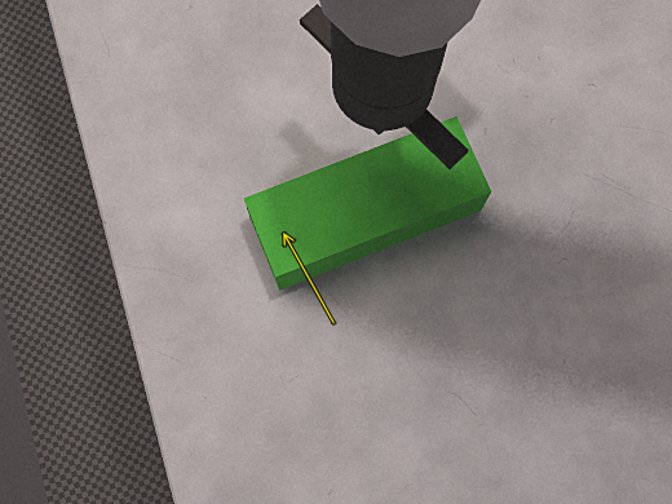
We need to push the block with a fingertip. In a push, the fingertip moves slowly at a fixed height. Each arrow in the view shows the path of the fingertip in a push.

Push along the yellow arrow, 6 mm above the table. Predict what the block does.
It slides, and turns clockwise by about 30° (seen from above).
